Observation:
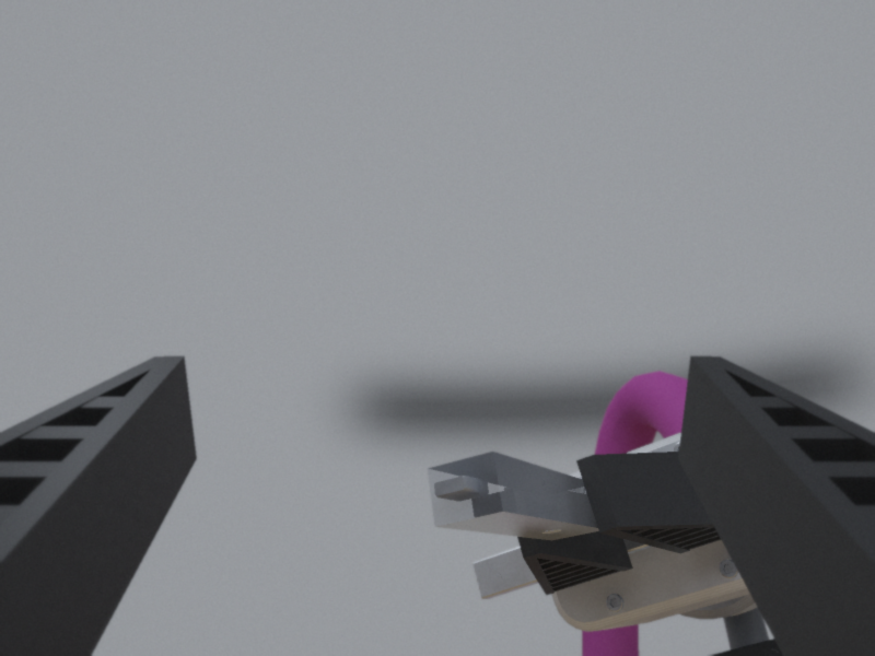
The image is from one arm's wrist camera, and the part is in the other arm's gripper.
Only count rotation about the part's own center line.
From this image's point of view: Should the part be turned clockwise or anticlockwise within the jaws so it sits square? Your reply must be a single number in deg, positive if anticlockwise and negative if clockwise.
7
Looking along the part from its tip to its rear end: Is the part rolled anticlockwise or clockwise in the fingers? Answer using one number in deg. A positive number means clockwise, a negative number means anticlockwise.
7
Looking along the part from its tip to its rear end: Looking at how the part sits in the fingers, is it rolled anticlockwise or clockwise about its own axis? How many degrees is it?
7° clockwise
